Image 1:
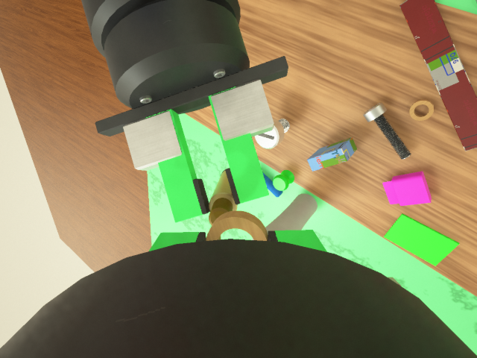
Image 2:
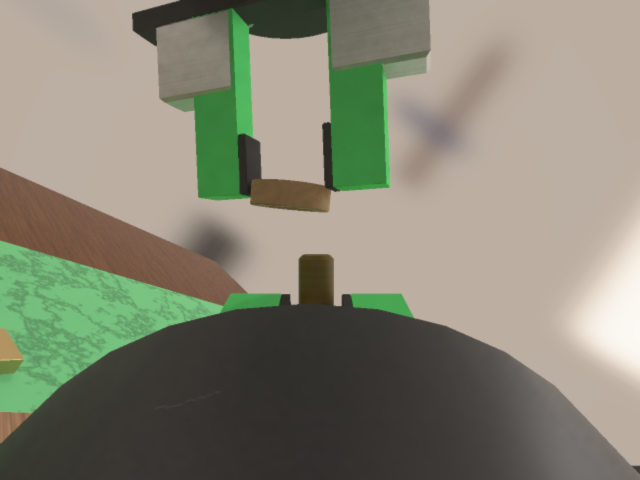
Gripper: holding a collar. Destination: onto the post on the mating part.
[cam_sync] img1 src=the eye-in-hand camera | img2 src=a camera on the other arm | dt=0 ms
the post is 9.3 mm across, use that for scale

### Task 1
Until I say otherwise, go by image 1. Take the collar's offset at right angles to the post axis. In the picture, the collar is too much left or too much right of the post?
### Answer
Too much right
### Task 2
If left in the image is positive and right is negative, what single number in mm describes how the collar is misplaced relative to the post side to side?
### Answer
-8.4 mm
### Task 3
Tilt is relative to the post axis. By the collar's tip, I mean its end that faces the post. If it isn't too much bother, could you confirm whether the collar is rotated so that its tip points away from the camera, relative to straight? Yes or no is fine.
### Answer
No
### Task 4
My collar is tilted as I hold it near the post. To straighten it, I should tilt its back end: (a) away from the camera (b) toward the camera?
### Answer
b
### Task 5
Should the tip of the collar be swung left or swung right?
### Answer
It should be swung left.
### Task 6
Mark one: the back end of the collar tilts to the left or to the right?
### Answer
left
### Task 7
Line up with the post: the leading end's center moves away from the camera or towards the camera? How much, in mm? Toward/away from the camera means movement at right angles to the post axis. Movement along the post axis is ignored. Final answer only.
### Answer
Towards, 0.6 mm
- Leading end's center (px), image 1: x=238, y=237
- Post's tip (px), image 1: x=219, y=219
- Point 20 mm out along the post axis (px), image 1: x=213, y=242
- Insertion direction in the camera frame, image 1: [0.04, -0.24, 0.97]
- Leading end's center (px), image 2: x=289, y=208
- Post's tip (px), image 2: x=316, y=254
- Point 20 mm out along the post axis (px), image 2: x=316, y=177
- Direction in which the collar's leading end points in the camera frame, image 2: [-0.09, 0.99, 0.04]
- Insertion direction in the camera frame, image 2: [0.00, 1.00, 0.02]
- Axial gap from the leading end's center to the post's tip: 12.2 mm
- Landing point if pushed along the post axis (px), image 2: x=289, y=253
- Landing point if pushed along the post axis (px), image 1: x=239, y=224
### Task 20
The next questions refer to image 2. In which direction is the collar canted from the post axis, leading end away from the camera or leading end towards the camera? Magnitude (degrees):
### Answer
Away, 1°
